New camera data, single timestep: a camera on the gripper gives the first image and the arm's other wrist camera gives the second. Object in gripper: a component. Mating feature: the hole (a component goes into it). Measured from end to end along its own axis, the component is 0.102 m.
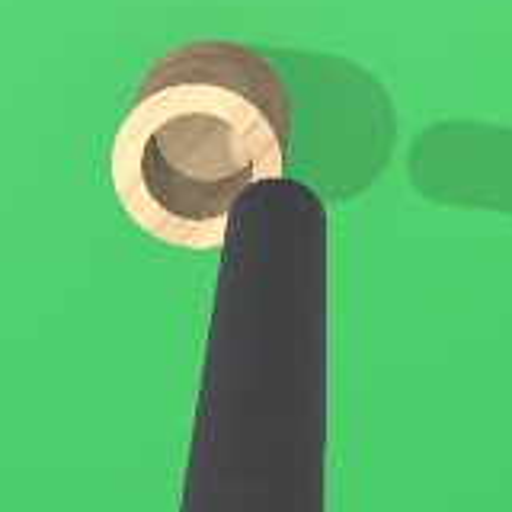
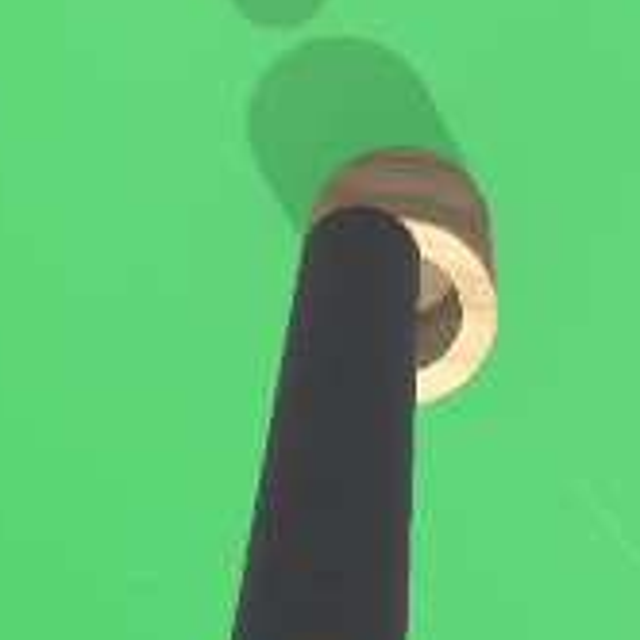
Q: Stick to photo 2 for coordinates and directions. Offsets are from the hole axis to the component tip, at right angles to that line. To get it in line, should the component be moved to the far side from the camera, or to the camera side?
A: To the far side from the camera, 7.1 mm.

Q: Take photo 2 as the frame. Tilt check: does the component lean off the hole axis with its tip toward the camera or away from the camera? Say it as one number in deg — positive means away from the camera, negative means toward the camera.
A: 1

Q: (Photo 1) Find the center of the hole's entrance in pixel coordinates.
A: [197, 166]

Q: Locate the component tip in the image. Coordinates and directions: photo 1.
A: [276, 224]

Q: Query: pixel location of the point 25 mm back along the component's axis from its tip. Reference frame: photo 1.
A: [267, 337]

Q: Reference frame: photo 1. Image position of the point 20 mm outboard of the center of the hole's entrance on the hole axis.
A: [175, 240]

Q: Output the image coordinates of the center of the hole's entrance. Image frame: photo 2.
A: [395, 313]

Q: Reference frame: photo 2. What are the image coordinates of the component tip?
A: [360, 262]

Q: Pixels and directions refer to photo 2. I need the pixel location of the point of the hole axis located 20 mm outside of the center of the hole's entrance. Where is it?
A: [390, 426]

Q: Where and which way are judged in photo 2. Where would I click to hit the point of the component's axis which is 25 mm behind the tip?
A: [345, 403]

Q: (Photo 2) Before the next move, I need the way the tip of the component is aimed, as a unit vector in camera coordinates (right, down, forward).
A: [0.01, -0.25, 0.97]

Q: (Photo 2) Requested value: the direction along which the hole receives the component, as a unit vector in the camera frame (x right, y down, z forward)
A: [0.00, -0.27, 0.96]

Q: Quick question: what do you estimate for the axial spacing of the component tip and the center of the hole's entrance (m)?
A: 0.0089

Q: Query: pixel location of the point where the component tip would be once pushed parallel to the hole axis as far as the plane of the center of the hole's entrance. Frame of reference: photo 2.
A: [364, 219]

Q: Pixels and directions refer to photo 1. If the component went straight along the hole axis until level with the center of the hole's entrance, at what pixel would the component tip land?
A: [281, 193]
